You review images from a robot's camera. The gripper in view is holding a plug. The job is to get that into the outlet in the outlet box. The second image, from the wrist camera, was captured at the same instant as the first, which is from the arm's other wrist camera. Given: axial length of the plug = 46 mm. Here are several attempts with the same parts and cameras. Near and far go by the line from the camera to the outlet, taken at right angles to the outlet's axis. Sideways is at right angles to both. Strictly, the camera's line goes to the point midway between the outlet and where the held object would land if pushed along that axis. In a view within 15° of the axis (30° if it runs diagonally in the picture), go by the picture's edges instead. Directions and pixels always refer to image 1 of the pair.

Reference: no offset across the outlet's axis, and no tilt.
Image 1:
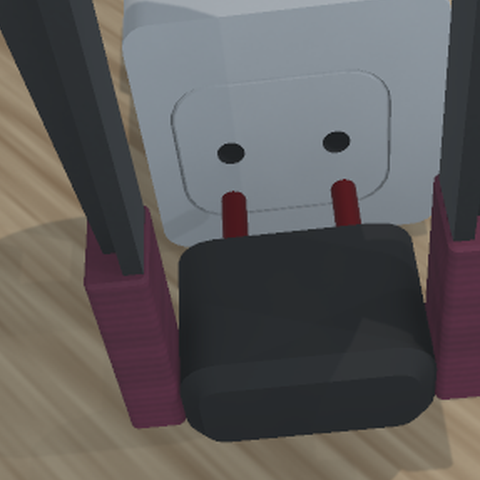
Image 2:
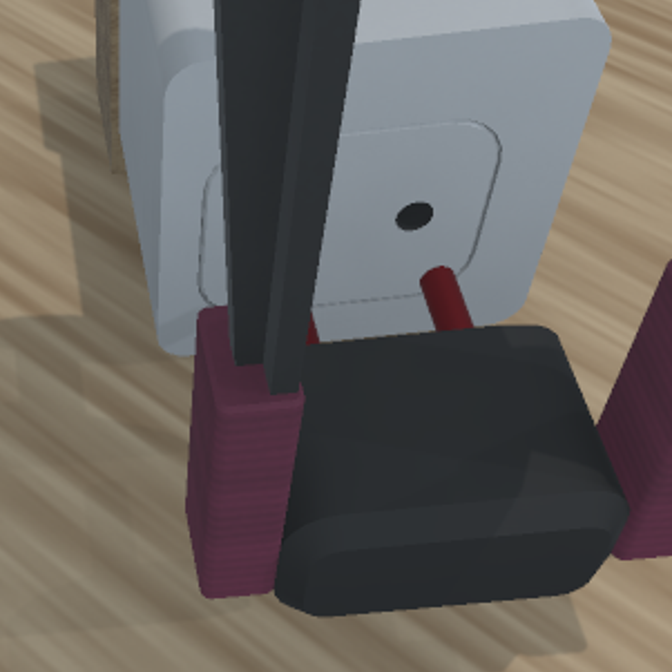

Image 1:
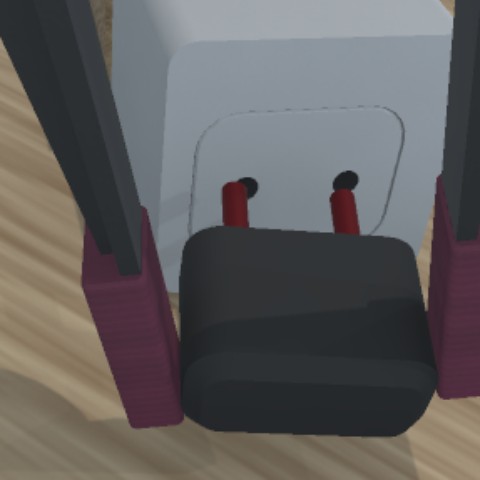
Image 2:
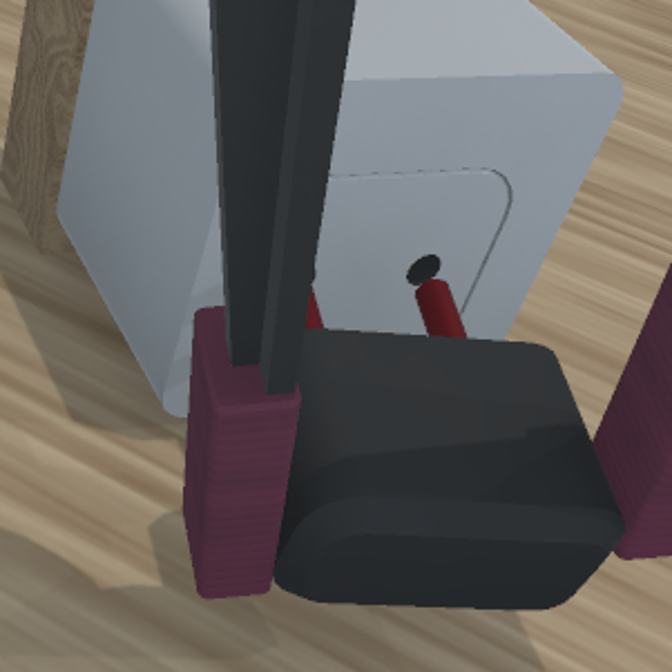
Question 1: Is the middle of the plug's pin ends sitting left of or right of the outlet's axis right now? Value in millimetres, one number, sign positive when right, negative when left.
-1.7
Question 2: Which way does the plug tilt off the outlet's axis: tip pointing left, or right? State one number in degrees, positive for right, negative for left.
14
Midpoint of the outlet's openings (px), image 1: (295, 185)

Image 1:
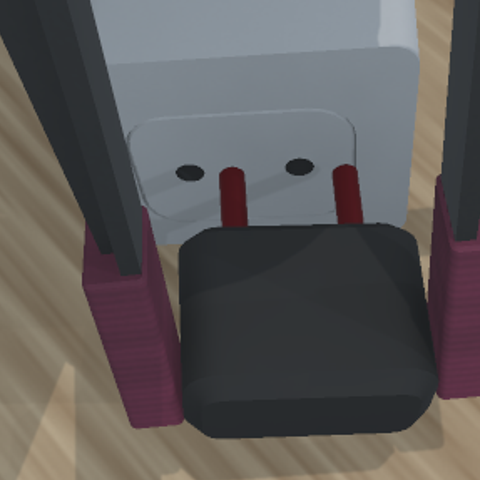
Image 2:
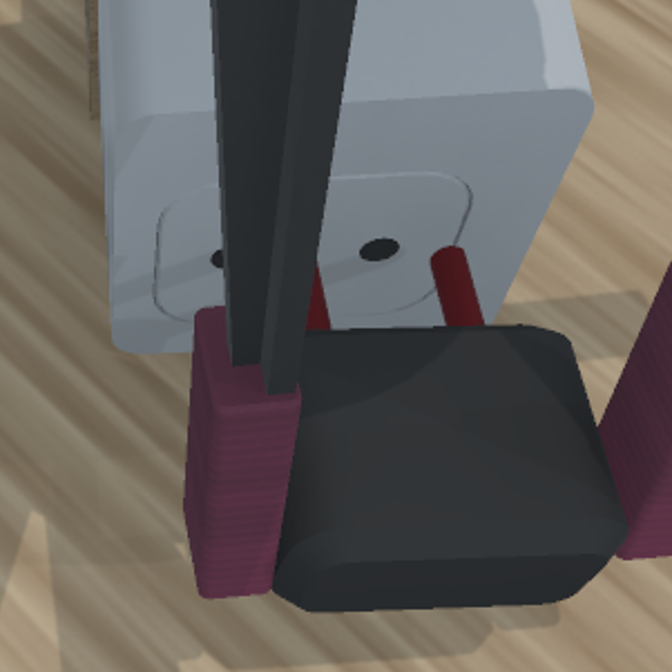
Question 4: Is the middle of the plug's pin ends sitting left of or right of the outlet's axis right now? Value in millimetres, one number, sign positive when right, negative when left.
7.4
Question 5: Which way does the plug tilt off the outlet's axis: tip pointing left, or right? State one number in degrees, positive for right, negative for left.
-3
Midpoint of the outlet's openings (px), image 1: (244, 170)

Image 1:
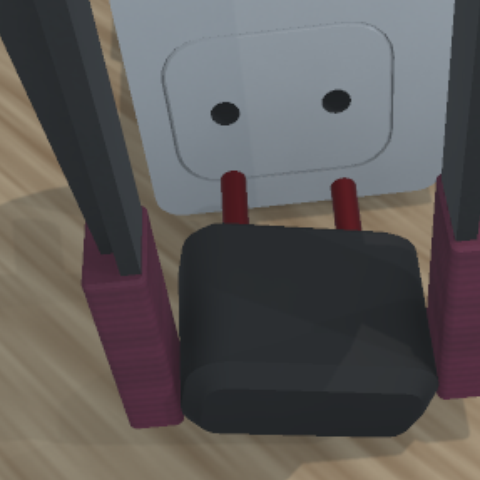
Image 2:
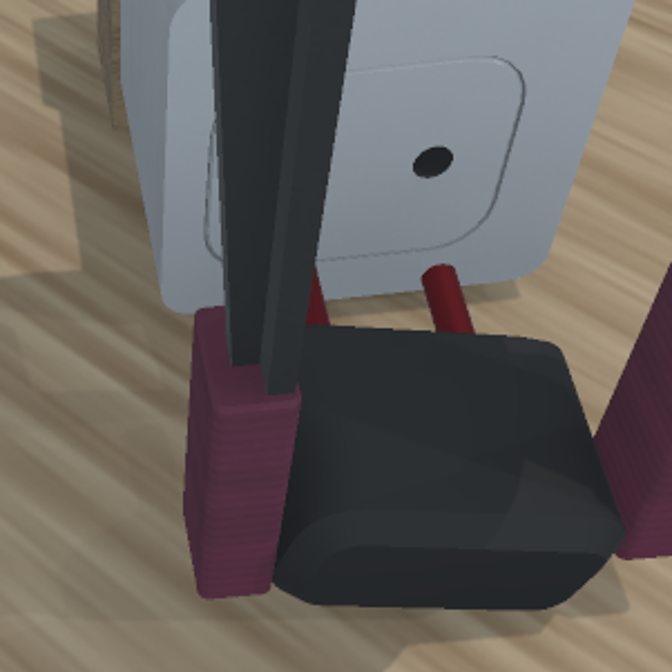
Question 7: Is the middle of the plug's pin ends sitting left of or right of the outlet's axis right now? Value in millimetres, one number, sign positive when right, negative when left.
0.0
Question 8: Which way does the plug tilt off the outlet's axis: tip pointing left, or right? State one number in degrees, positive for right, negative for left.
0
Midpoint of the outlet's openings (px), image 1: (280, 107)

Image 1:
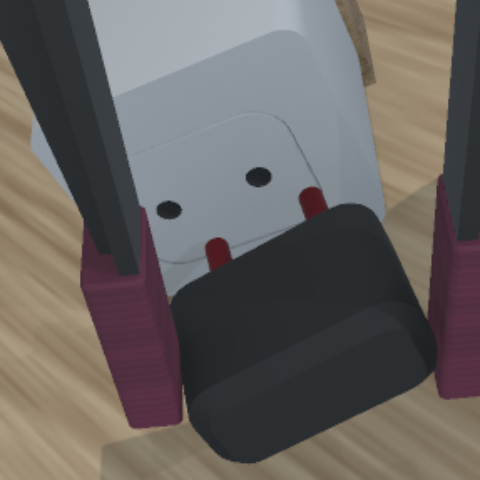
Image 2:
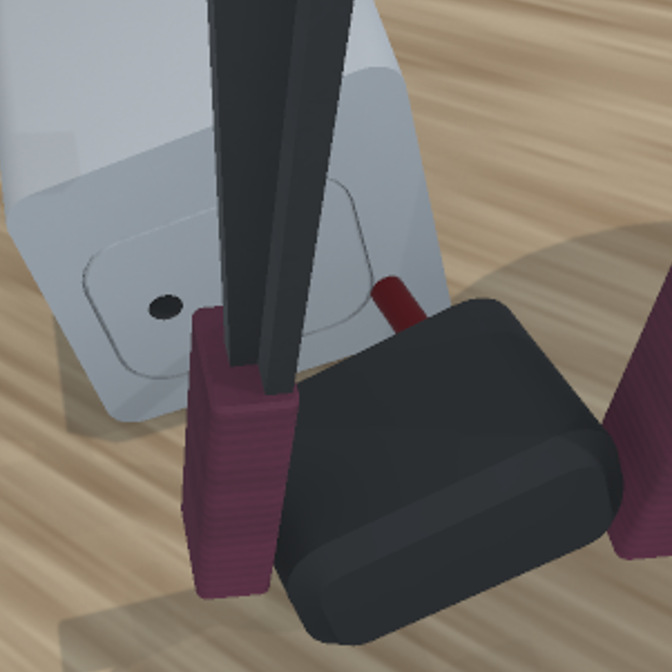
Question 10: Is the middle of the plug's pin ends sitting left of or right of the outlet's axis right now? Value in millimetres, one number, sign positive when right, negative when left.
8.8
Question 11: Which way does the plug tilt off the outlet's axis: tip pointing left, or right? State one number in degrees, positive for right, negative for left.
-7
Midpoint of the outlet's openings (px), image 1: (213, 194)

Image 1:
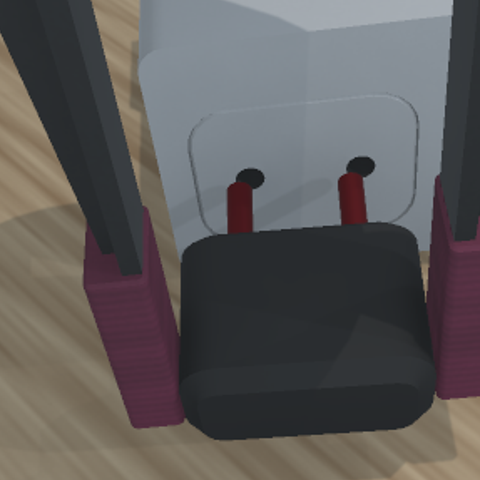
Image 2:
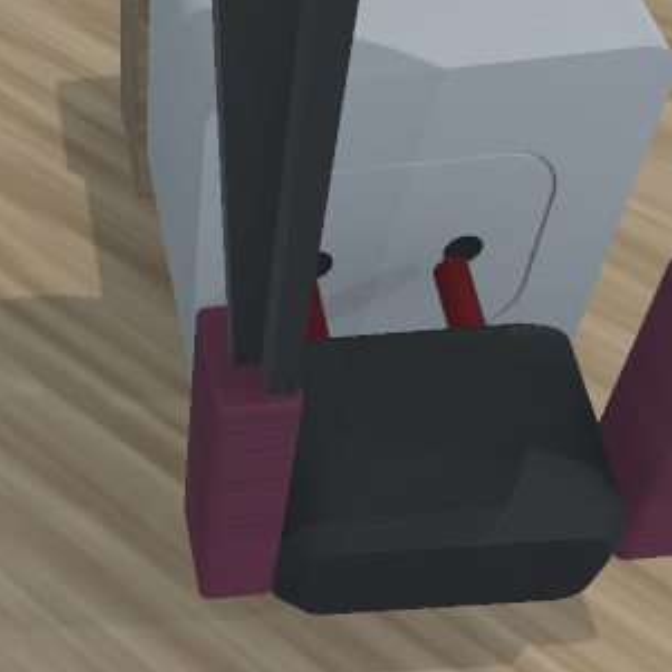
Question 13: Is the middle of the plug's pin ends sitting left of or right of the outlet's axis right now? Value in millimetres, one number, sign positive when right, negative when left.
-2.0
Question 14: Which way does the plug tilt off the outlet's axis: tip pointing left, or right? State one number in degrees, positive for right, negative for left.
2
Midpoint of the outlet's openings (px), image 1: (305, 173)
